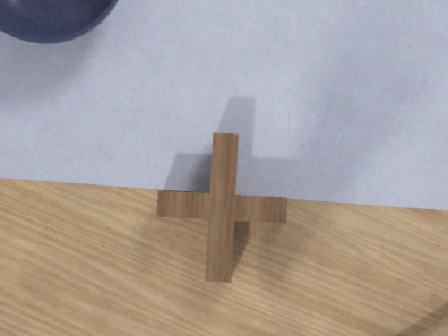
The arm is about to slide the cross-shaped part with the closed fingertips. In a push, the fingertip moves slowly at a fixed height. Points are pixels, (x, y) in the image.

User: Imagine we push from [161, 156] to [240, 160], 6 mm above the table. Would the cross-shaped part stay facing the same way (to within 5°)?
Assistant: No
